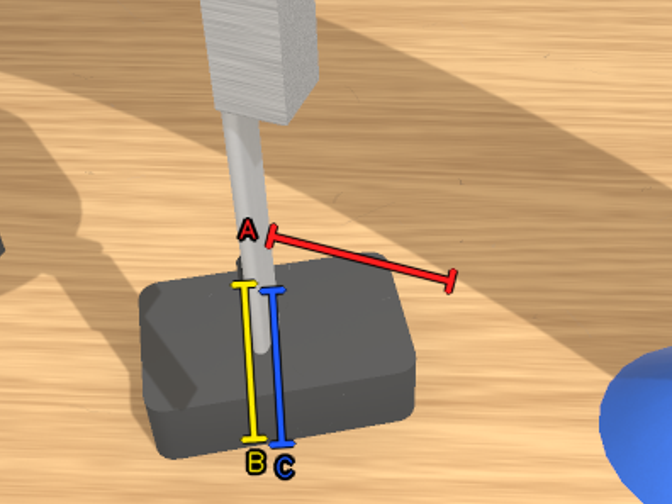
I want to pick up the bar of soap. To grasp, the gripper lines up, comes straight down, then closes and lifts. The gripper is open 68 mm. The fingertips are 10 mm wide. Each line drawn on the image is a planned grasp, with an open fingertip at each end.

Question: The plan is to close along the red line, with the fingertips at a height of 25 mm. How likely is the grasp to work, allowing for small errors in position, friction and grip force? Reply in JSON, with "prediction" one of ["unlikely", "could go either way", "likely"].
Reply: {"prediction": "unlikely"}
